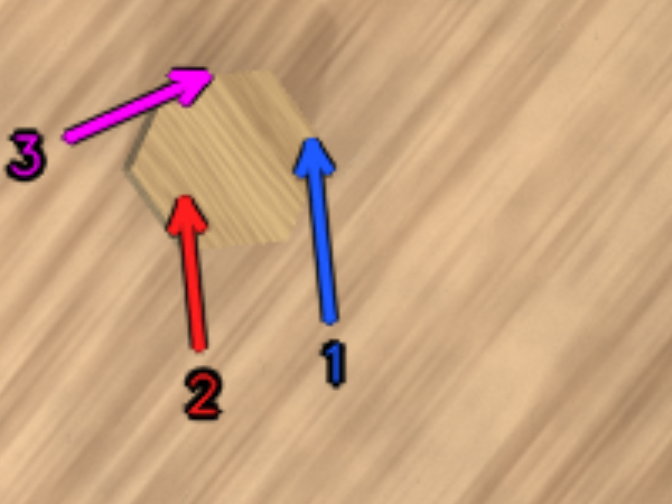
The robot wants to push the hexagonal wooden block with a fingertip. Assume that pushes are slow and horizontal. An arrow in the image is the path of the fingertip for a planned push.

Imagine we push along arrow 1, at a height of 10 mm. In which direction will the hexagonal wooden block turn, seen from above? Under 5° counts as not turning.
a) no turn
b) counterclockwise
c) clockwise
b
